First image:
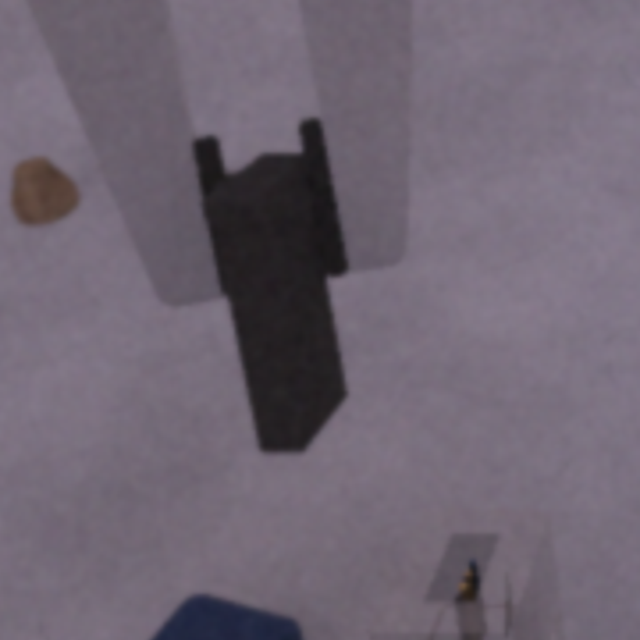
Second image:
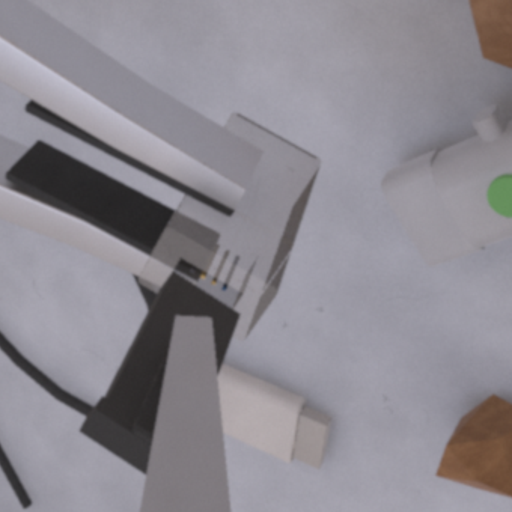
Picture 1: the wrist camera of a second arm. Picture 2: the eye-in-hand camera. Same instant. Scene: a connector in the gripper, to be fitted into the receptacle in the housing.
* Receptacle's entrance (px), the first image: (463, 566)
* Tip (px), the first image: (305, 425)
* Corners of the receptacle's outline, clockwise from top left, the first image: (452, 533), (501, 532), (474, 603), (422, 603)
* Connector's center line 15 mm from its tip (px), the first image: (278, 285)
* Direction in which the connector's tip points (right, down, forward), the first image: [0.09, 0.93, 0.35]
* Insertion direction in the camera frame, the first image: [0.10, 0.93, 0.35]
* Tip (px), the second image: (200, 300)
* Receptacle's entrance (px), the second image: (205, 285)
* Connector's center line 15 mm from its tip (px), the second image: (165, 379)
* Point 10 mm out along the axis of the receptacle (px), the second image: (187, 326)
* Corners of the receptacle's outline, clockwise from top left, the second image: (180, 257), (243, 293), (230, 313), (168, 277)
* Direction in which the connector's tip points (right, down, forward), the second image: [0.32, -0.45, 0.83]
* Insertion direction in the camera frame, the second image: [0.33, -0.44, 0.83]
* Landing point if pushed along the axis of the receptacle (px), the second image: (232, 229)
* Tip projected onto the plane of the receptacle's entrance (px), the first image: (336, 573)

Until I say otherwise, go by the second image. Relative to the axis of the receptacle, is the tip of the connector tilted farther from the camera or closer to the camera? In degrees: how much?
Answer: 0°

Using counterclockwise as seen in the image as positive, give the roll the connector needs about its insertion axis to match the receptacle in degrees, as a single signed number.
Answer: 4

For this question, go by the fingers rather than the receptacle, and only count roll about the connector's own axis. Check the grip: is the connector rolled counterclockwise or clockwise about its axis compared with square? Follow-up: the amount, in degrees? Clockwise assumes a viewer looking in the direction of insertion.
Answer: 26° clockwise

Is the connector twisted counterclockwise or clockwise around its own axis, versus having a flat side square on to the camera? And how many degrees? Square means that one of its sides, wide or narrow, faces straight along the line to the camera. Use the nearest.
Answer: 10° clockwise

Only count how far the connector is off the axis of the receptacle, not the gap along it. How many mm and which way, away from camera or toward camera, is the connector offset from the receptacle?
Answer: 13.1 mm toward the camera.

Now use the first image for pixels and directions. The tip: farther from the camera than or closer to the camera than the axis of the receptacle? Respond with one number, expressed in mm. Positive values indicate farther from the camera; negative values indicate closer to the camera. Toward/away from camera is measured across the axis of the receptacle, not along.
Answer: 3.9
